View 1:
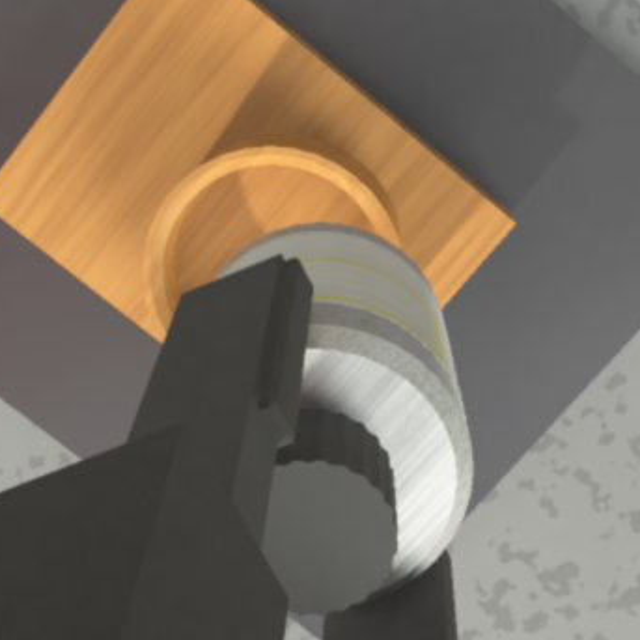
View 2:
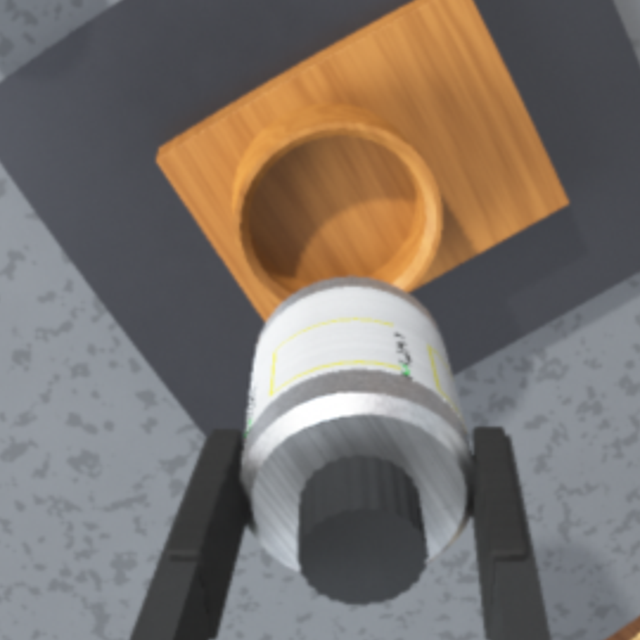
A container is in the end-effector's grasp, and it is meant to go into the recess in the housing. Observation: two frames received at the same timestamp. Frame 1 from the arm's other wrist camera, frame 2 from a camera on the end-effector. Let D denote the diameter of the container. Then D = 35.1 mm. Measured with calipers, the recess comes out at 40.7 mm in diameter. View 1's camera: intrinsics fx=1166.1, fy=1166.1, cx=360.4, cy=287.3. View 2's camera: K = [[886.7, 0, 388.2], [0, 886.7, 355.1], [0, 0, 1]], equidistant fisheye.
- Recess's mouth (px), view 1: (272, 278)
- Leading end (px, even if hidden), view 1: (322, 335)
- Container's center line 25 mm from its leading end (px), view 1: (317, 408)
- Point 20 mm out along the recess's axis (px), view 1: (259, 305)
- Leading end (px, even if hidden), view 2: (350, 358)
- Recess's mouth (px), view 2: (339, 225)
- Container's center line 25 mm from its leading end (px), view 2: (354, 432)
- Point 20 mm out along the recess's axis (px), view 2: (351, 257)
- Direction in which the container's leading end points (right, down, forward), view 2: [-0.07, -0.47, 0.88]
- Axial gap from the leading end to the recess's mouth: 42.1 mm
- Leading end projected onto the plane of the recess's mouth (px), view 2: (325, 273)
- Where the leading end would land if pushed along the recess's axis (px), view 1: (338, 272)

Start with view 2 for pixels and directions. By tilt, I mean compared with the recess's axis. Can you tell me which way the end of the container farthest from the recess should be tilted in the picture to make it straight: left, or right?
Right

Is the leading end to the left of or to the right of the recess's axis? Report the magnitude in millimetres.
6.3 mm left

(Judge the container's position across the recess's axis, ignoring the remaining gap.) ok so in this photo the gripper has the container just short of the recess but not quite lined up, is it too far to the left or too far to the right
too far to the left

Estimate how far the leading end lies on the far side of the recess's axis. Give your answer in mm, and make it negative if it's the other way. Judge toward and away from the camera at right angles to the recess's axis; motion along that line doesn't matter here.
+10.1

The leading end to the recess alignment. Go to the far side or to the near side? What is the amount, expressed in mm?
10.1 mm to the near side
